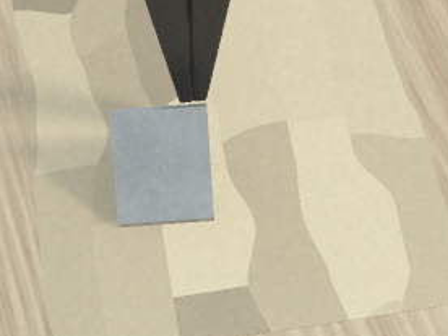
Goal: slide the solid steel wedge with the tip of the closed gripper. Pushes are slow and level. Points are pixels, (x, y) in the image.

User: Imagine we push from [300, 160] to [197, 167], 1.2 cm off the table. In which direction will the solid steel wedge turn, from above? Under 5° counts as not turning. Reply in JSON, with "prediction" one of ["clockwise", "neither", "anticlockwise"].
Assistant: {"prediction": "neither"}
